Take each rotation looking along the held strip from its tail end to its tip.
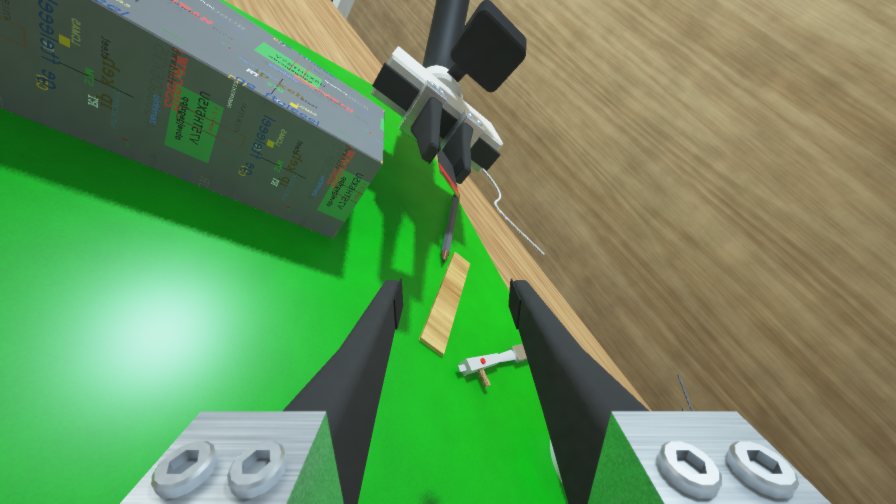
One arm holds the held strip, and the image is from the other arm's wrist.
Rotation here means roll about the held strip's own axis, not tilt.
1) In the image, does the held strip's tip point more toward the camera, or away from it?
toward

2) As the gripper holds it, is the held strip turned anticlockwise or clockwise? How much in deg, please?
anticlockwise, 20°
